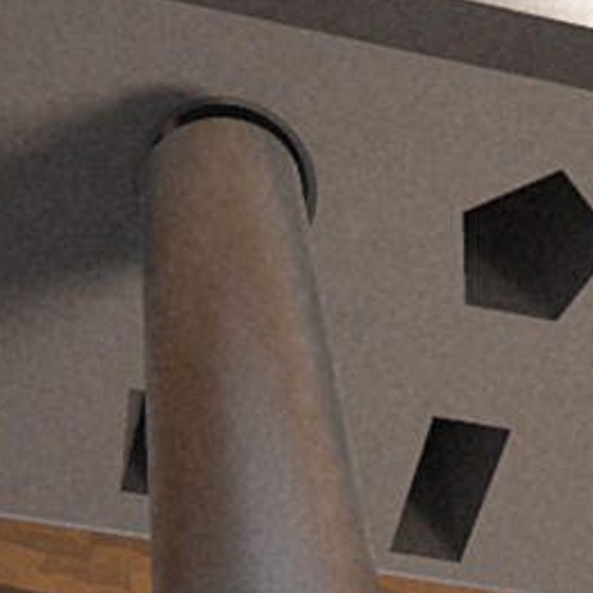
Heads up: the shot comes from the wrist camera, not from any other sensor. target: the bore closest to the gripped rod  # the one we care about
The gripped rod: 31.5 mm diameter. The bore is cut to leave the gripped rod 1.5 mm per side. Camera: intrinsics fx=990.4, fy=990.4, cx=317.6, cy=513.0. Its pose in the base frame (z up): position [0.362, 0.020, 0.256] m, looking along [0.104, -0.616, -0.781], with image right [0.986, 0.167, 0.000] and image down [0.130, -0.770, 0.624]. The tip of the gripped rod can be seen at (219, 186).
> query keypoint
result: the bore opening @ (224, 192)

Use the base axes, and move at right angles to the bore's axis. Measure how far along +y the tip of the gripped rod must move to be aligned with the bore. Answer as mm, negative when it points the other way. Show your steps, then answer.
Move right ≈ 1.3 mm, along [1.00, -0.09, 0.00]
Move farther from the camera ≈ 5.1 mm, along [-0.09, -1.00, 0.00]
y: 1.3 × -0.09 + 5.1 × -1.0 = -5.2 mm
=> -5.2

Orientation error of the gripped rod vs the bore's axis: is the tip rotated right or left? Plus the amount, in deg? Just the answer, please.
11 degrees left

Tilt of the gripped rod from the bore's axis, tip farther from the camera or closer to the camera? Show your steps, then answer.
Tip at (219, 186)
50 mm back along its center line: (240, 365)
If it were straight, that would be at (194, 303)
The difference has a component of 57.1 px farther from the camera
At about 5.48 px/mm, that's 57.1 / 5.48 = 10.4 mm
Its tail end leans asin(10.4 / 50) = 12° that way, so its tip points closer to the camera
=> closer

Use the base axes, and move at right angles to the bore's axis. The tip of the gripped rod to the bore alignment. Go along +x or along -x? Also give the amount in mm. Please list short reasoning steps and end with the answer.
Move right ≈ 1.3 mm, along [1.00, -0.09, 0.00]
Move farther from the camera ≈ 5.1 mm, along [-0.09, -1.00, 0.00]
x: 1.3 × 1.0 + 5.1 × -0.09 = 0.8 mm
=> 0.8 mm +x

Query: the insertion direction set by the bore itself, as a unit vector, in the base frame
[0.00, 0.00, -1.00]

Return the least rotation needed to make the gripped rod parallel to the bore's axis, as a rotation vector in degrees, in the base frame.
[-13, -10, 0]

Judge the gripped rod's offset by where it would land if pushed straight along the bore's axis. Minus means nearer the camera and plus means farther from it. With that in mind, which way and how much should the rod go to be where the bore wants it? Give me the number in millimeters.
+5.1 mm

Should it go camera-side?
No.

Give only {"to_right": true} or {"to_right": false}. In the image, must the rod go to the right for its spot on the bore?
{"to_right": true}

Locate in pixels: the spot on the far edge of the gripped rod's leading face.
(205, 242)

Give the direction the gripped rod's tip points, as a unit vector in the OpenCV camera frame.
[-0.13, -0.79, 0.59]

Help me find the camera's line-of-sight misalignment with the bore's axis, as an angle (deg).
21

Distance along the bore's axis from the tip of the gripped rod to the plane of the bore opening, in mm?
10.6 mm

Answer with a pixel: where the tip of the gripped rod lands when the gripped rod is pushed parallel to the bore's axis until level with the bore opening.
(223, 167)
